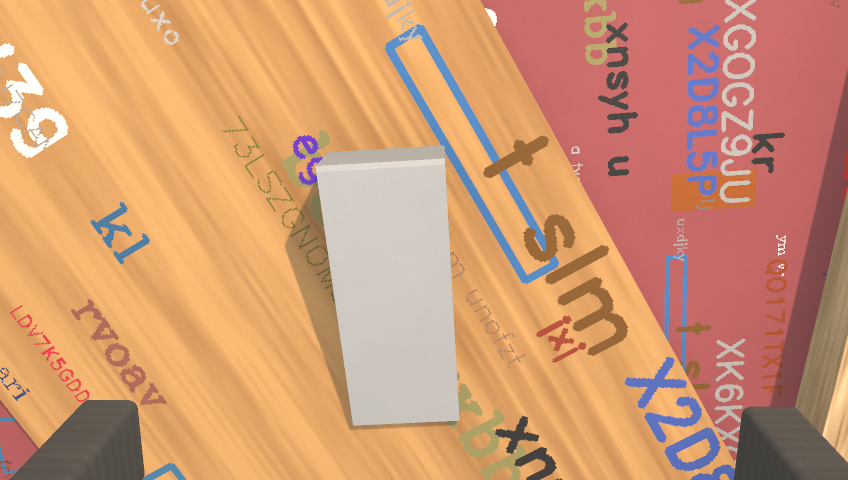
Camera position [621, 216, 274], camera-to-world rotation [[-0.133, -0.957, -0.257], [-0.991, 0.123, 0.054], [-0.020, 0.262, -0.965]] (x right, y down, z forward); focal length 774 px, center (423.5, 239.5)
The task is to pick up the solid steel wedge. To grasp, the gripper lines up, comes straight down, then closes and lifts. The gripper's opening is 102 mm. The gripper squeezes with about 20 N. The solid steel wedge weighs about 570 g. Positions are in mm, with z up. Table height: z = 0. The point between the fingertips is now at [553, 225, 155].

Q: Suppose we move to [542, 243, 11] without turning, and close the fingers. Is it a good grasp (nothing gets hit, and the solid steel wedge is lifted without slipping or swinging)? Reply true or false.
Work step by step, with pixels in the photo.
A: Open fingertips: [250, 267] and [536, 269]
Their height above the table: 11 mm
Way in: clear.
The fingers overlap it by 10 mm from their tips.
Width at the pads: 42 mm
Once gripped, the pads press on it head-on.
Weight: about 570 g
Center of mass: [392, 261], 2 mm horizontally from the middle of where it's gripped
The pads can hold that.
Answer: true
